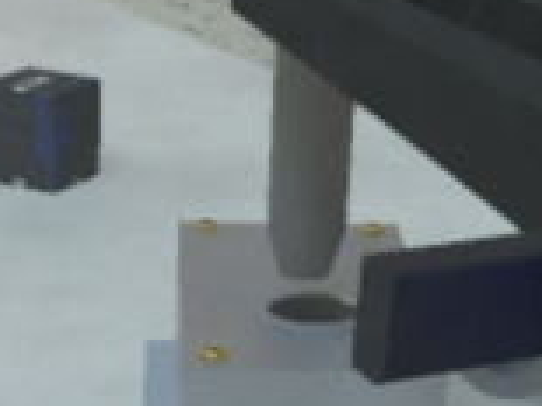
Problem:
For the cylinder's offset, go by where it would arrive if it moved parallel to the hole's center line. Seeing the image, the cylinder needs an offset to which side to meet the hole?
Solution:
The right

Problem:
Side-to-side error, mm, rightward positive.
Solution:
-1.9 mm
